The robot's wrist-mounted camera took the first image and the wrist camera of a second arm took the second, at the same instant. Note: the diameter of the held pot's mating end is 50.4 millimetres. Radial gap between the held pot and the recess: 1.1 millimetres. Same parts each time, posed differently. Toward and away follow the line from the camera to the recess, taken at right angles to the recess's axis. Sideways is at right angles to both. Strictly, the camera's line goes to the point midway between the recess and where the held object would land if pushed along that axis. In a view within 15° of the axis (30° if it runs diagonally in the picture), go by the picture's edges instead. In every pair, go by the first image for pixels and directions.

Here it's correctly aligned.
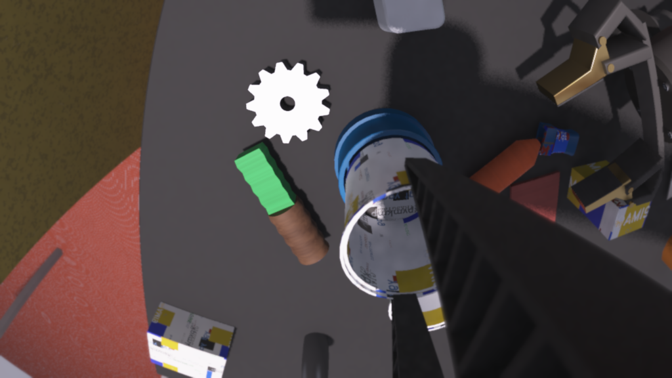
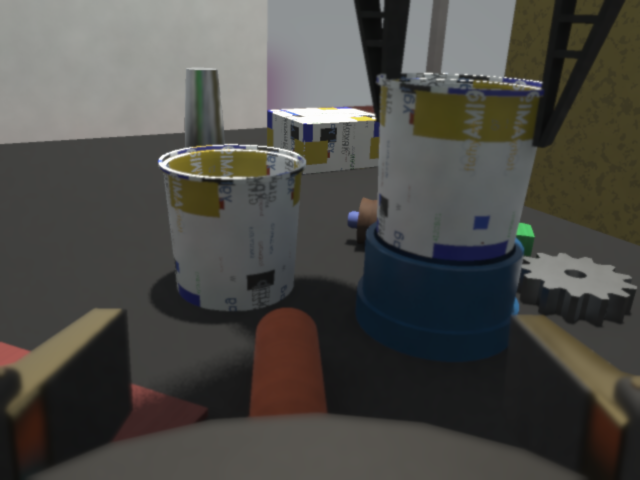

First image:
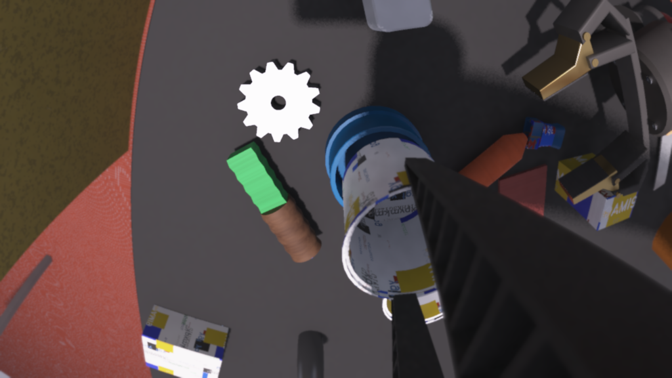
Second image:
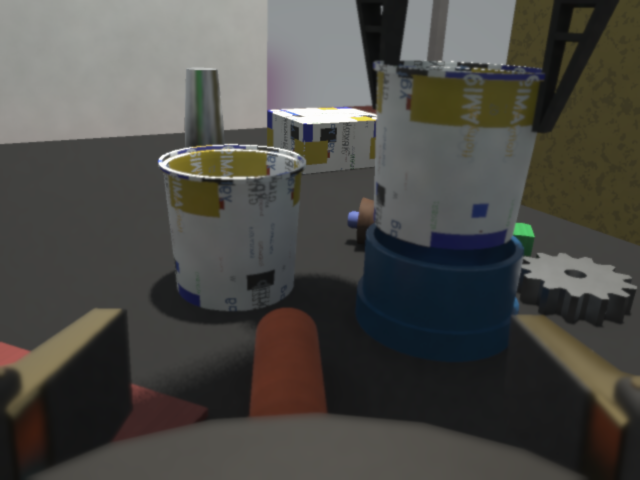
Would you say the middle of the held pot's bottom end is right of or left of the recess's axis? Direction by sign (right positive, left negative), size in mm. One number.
2.1

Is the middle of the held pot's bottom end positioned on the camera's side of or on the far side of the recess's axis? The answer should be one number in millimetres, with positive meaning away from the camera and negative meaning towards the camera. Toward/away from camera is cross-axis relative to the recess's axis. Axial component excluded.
1.2
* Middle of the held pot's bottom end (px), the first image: (389, 182)
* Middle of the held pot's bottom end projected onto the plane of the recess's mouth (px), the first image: (387, 177)
